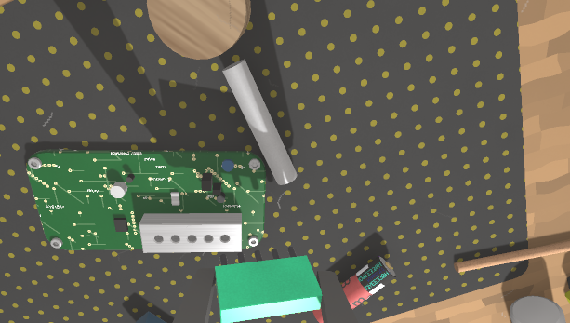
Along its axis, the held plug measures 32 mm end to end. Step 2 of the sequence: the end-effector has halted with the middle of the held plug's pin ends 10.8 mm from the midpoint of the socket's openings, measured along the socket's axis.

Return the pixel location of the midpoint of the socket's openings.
(191, 238)
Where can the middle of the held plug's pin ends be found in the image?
(257, 252)
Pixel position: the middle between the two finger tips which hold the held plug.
(266, 273)
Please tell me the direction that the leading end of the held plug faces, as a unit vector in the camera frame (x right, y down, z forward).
[-0.21, -0.56, 0.80]
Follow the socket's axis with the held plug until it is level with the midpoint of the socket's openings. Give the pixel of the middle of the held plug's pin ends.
(256, 239)
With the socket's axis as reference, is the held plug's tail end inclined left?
No
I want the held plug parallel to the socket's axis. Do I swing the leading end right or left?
Right
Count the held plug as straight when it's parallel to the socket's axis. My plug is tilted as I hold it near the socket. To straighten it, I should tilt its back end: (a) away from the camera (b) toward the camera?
b
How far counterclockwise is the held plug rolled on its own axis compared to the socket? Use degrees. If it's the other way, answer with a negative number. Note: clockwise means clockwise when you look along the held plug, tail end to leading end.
0
